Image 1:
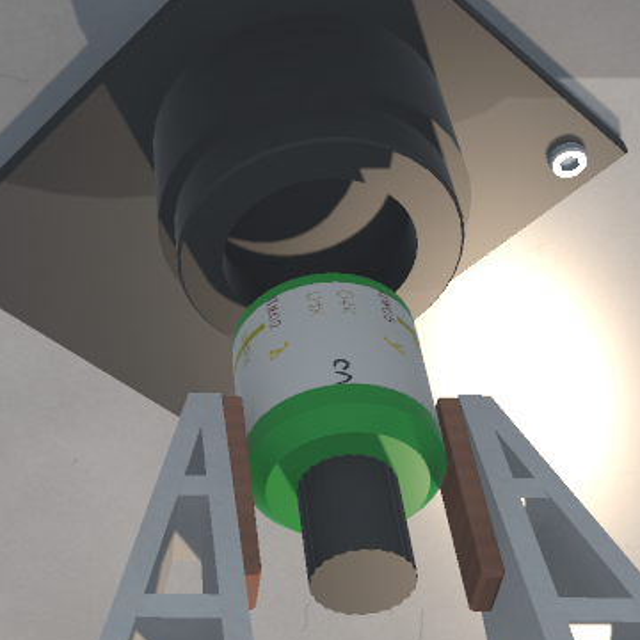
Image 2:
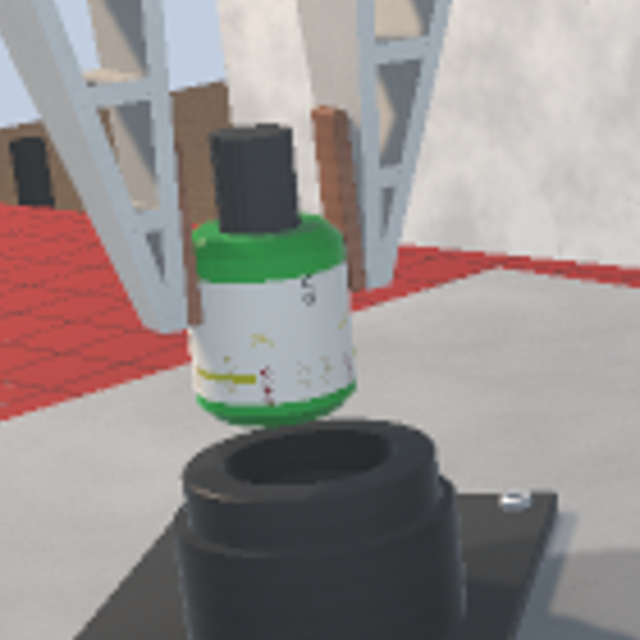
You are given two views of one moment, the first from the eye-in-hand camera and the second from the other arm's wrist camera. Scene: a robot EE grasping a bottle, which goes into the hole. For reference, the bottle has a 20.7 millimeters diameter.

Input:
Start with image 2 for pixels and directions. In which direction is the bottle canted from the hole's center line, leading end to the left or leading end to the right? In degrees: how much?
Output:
Left, 1 deg
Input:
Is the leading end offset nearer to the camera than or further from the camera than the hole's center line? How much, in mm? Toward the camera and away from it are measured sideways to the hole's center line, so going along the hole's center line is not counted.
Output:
Further, 6.1 mm
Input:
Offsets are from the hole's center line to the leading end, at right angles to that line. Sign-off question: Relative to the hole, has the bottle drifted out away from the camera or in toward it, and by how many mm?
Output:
Out away from the camera, 6.1 mm
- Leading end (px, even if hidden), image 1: (321, 330)
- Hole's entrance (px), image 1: (319, 255)
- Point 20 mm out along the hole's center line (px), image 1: (343, 379)
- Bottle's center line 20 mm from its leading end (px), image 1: (342, 459)
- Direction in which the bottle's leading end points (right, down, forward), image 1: [0.03, -0.67, 0.74]
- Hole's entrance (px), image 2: (309, 456)
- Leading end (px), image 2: (278, 407)
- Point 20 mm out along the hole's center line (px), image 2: (291, 305)
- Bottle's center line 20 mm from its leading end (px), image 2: (263, 257)
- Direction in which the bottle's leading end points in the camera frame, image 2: [0.05, 0.94, 0.34]
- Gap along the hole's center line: 5.2 mm
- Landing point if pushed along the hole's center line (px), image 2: (283, 445)
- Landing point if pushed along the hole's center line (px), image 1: (315, 299)
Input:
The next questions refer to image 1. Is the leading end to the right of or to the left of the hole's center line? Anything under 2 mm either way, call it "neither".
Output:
neither
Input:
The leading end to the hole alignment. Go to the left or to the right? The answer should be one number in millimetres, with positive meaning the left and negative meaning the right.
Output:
-1.4
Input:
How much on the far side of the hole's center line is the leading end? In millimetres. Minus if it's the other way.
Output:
6.7
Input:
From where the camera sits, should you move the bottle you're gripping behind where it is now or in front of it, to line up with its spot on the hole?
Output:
In front
